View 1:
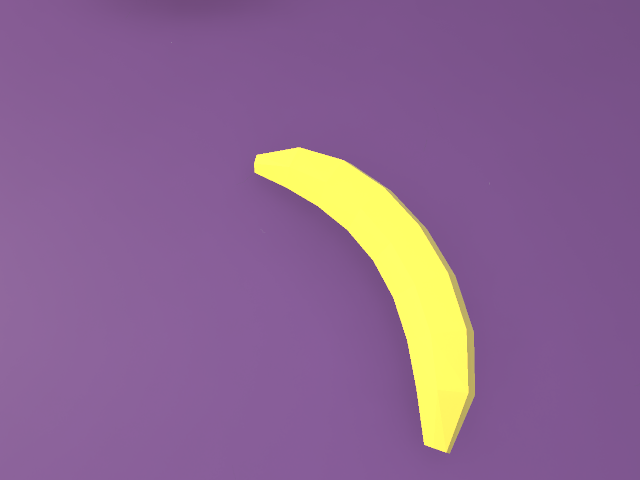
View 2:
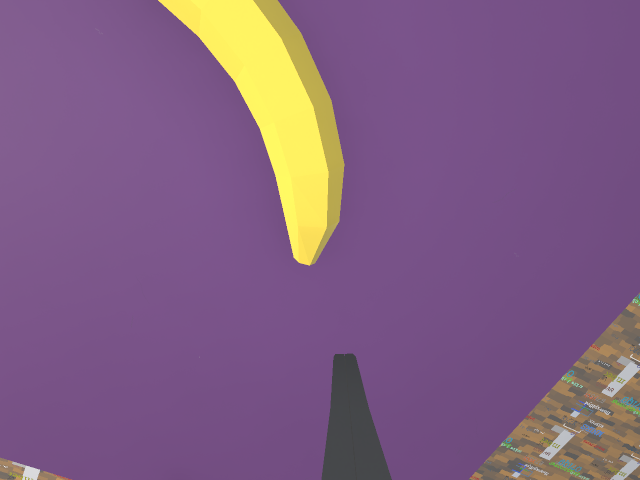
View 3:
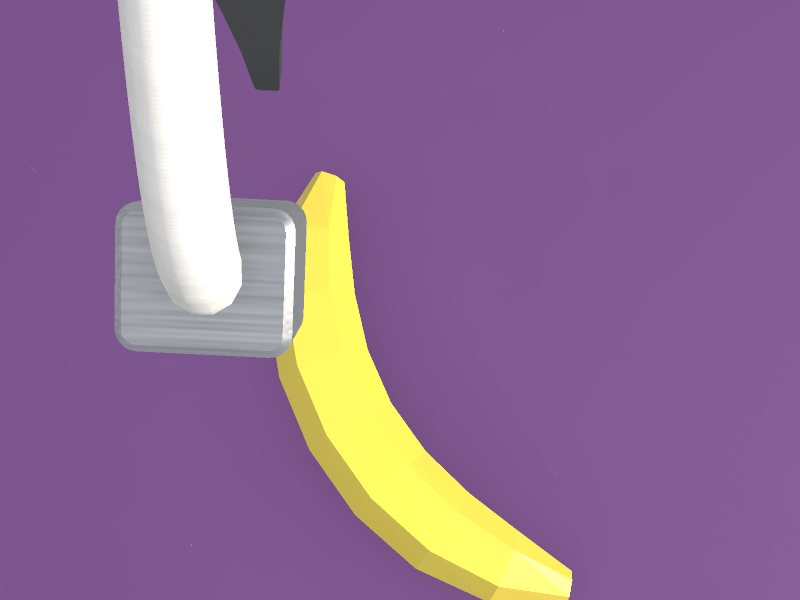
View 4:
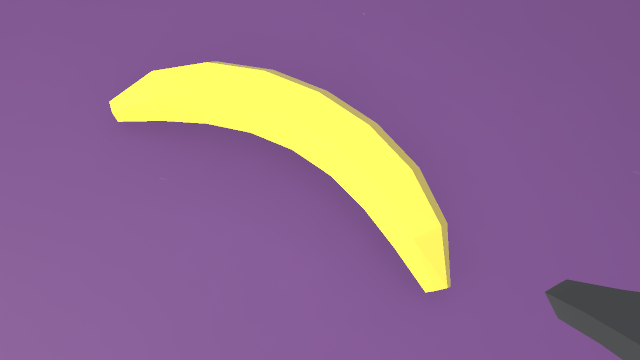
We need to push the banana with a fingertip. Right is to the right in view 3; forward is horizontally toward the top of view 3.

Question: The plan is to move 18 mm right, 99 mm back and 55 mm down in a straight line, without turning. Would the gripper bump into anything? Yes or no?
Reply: Yes
